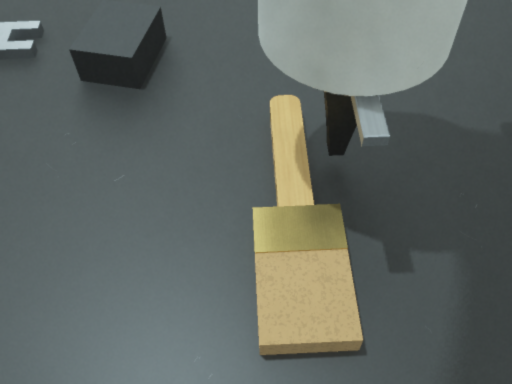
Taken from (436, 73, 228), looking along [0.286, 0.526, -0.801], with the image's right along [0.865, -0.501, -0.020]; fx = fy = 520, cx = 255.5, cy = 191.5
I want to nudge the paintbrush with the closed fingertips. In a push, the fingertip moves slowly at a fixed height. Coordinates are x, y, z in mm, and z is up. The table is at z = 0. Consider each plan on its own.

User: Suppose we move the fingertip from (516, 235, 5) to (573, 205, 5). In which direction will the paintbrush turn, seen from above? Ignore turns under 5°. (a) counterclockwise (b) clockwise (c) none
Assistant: b

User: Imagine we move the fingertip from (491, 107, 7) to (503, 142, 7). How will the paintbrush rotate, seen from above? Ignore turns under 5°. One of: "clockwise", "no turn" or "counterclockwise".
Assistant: no turn

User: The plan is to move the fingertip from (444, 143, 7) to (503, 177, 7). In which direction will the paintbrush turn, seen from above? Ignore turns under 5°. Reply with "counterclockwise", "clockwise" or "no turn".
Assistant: counterclockwise

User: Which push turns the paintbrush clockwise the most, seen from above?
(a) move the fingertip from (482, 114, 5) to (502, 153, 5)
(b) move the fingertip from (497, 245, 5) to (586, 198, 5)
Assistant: (b)

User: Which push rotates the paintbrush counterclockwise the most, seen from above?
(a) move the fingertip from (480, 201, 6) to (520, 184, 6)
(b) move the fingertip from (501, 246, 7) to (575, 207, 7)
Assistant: (a)

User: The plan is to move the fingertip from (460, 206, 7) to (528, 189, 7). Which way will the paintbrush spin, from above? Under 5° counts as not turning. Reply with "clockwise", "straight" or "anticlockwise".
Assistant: straight

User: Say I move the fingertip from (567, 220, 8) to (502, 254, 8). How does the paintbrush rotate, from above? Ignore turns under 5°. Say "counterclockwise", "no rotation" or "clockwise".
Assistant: counterclockwise
